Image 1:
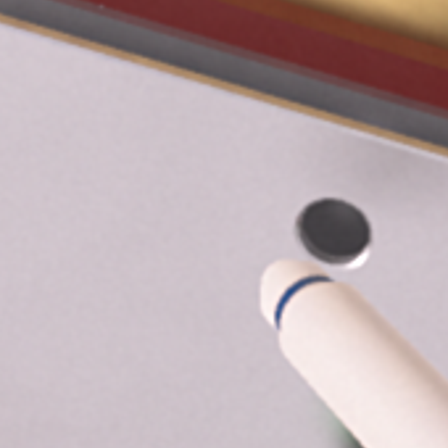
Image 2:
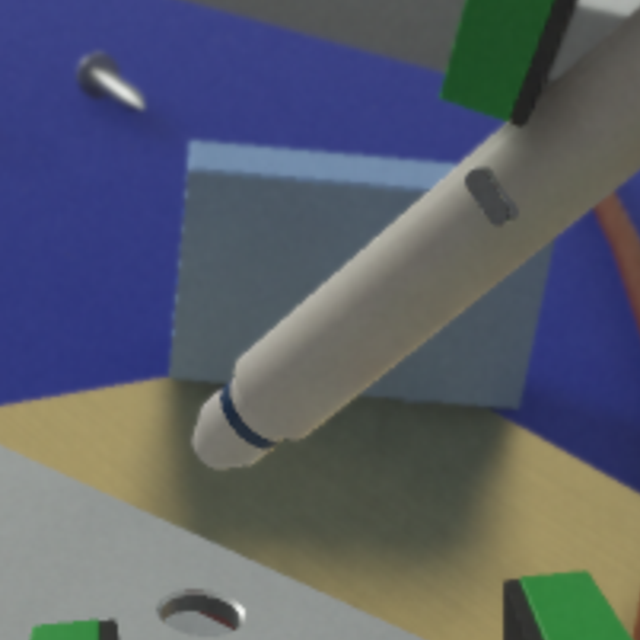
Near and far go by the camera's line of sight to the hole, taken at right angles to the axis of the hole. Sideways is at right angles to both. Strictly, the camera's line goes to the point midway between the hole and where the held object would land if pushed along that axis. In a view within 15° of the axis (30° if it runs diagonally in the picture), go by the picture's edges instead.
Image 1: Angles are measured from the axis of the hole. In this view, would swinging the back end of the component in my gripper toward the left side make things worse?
No
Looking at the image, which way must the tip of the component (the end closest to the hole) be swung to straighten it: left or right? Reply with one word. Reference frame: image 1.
right
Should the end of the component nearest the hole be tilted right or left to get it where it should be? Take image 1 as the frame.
right
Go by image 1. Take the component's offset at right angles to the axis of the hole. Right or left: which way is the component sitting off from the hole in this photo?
left
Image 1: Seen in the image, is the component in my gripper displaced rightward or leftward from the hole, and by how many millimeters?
Leftward, 3.3 mm
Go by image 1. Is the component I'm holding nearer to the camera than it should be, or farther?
It's nearer than it should be.
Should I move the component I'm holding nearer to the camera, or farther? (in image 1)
I should move it farther.
